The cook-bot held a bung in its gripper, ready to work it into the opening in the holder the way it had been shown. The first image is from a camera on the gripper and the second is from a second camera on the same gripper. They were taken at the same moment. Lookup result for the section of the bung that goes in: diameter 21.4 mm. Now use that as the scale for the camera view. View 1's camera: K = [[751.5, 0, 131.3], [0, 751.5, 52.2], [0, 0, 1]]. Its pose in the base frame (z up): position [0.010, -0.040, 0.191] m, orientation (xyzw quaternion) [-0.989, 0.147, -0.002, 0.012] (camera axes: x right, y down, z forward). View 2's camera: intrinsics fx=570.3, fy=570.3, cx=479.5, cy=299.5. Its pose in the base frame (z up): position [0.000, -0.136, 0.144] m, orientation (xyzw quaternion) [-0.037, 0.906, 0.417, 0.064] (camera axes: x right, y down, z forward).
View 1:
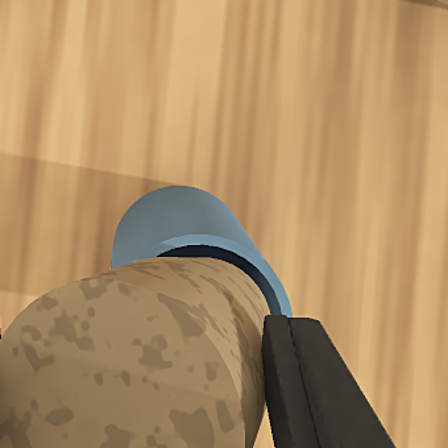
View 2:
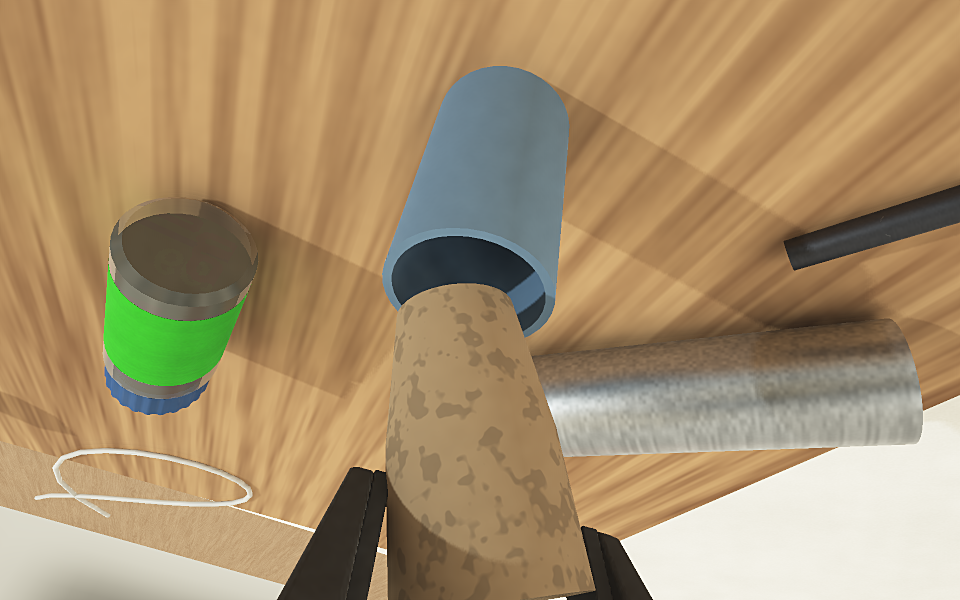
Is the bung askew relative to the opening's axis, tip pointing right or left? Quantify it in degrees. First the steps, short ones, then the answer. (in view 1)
Tip at [207, 323]
30 mm back along its center line: [132, 397]
If it were straight, that would be at [242, 440]
The difference has a component of 96.0 px left
At about 11.37 px/mm, that's 96.0 / 11.37 = 8.4 mm
Its back end leans asin(8.4 / 30) = 16° that way, so its tip points right
Answer: right, 16°
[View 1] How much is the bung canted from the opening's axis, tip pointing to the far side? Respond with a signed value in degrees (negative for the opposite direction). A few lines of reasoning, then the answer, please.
Tip at [207, 323]
30 mm back along its center line: [132, 397]
If it were straight, that would be at [242, 440]
The difference has a component of 61.6 px to the near side
At about 11.49 px/mm, that's 61.6 / 11.49 = 5.4 mm
Its back end leans asin(5.4 / 30) = 10° that way, so its tip points to the far side
Answer: 10
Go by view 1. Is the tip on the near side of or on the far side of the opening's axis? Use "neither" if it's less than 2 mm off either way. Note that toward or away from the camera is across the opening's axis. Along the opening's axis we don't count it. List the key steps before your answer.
View 1: tip at [207, 323], opening at [198, 329]
View 2: tip at [455, 314], opening at [467, 293]
Let g be the gap along the axis, d the offset away from view 1's camera, and s the offset to the right in view 1
s ≈ 1.3 mm
In view 1 it looks -0.4 mm out along the axis: 0.33 g + 0.94 d - 0.02 s = -0.4
In view 2 it looks 3.2 mm out along the axis: 0.76 g - 0.64 d + 0.08 s = 3.2
Solving: g = 2.9 mm, d = -1.4 mm
Answer: neither
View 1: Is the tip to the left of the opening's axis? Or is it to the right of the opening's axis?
right
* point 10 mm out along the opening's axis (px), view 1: [206, 359]
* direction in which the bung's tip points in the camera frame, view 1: [0.32, 0.12, 0.94]
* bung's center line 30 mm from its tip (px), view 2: [484, 541]
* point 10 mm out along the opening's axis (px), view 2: [455, 350]
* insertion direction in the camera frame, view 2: [0.15, -0.75, 0.64]
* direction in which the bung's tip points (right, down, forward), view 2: [-0.13, -0.86, 0.49]
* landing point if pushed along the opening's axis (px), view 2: [458, 298]
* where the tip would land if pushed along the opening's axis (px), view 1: [205, 316]
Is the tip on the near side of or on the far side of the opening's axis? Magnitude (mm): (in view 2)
far side, 1.6 mm
